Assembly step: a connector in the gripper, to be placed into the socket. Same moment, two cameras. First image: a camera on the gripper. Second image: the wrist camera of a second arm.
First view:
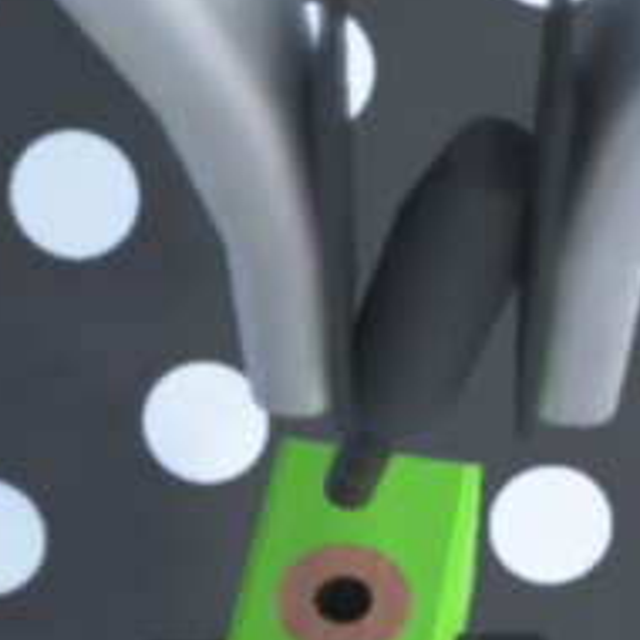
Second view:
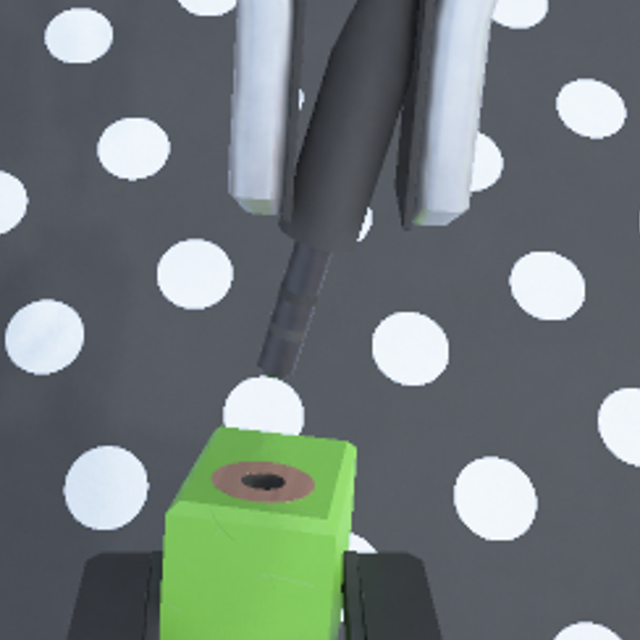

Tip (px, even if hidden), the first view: (347, 490)
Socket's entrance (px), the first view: (343, 599)
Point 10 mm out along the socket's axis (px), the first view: (341, 513)
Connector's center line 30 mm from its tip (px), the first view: (461, 238)
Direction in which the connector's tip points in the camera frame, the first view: [-0.23, 0.44, 0.87]
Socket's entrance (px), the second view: (263, 481)
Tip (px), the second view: (273, 372)
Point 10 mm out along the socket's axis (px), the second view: (270, 374)
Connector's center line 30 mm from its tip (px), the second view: (370, 65)
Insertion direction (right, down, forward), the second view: [-0.06, 0.99, 0.10]
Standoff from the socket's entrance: 9.5 mm
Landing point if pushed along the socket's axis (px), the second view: (266, 472)
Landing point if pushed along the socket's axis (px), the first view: (349, 572)
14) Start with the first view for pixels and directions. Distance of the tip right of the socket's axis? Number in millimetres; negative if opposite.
0.5
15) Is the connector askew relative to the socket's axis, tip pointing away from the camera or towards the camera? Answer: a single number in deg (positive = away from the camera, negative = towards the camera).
11
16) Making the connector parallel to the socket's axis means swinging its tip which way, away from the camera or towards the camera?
Towards
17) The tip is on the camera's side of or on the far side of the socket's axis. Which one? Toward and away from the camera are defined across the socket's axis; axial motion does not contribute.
Far side
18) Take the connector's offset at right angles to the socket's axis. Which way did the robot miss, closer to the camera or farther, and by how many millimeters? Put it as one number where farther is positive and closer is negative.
+2.2 mm
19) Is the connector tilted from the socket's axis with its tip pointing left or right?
Left
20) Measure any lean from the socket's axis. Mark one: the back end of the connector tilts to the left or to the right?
right
